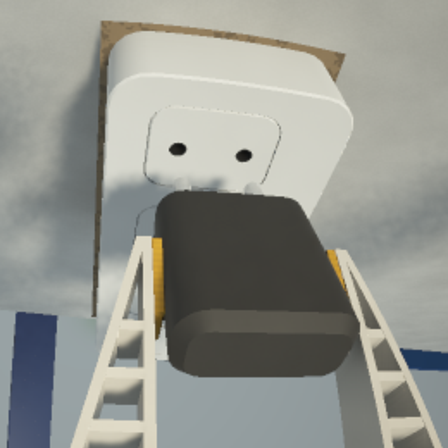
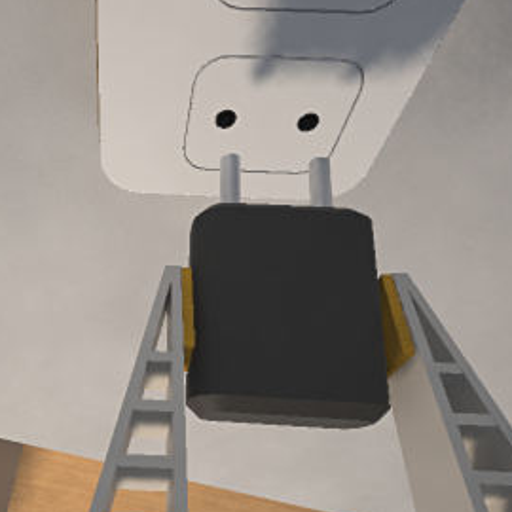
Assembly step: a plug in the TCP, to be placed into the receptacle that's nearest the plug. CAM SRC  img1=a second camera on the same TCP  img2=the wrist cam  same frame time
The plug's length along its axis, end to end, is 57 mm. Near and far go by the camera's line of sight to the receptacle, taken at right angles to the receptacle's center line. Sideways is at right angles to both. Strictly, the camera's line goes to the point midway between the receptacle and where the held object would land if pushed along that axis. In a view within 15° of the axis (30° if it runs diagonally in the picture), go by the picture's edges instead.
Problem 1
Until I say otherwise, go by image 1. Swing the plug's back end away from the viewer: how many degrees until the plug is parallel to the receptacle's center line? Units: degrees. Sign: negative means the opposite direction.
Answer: 13
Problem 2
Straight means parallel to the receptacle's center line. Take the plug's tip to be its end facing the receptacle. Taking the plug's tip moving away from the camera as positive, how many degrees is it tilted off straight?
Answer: 13°
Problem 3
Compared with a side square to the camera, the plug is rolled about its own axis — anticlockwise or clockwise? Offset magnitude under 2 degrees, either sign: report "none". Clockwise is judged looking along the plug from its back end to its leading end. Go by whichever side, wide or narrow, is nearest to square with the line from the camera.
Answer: clockwise
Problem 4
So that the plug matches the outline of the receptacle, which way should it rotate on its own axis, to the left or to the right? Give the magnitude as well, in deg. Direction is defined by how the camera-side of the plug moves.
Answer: right, 1 degree
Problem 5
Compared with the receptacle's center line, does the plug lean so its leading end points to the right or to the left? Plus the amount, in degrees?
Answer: left, 5 degrees
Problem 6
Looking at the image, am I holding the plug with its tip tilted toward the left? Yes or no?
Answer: Yes
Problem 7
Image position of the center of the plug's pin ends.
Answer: [216, 185]
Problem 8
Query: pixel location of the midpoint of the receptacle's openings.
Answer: [211, 152]
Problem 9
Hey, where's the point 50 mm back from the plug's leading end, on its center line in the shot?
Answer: [262, 327]
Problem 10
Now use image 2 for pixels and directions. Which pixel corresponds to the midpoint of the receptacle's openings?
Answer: [266, 120]
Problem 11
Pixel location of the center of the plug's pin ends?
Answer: [274, 159]
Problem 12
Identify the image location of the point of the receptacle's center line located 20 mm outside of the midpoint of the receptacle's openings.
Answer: [277, 180]
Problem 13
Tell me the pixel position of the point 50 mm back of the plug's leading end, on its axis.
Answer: [282, 385]
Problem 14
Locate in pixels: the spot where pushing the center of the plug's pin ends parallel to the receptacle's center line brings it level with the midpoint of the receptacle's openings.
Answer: [267, 121]
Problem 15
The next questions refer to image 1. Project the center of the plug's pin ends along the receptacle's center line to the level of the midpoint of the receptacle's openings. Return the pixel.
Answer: [210, 152]
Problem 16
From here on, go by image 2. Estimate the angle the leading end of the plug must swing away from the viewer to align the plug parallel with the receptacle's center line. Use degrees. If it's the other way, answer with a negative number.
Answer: 13
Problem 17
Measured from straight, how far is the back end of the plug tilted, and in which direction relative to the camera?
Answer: 13°, away from the camera
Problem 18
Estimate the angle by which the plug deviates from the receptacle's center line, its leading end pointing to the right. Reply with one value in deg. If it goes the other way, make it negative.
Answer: 6
